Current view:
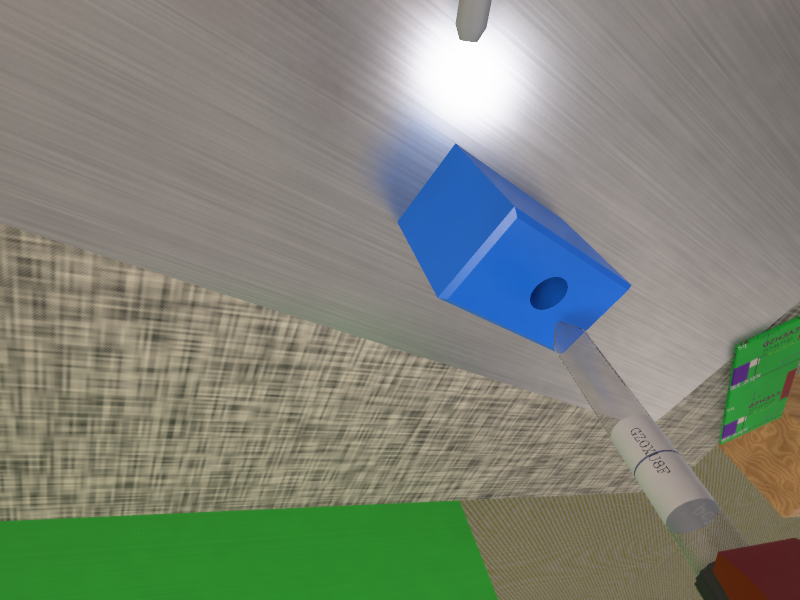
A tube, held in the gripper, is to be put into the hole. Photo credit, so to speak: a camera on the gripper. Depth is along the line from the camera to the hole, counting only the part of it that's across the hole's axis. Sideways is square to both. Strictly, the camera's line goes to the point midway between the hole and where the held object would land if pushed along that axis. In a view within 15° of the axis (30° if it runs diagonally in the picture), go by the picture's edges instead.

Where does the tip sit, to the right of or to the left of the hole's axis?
left
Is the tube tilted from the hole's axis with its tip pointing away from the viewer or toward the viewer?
away
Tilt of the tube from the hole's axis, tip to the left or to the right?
right
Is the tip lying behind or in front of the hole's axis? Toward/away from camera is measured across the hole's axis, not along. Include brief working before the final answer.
Tip at (558, 324), hole at (548, 293)
Gap along the axis ≈ 7.6 mm
Pushed straight in, it lands at (547, 310)
Its miss has a component of 12.4 px away from the viewer
Scale that way ≈ 1.92 px/mm
Offset = 12.4 / 1.92 = 6.5 mm
=> behind
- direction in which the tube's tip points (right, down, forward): [-0.11, -0.50, 0.86]
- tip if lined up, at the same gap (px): (560, 307)
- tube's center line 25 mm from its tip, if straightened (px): (601, 379)
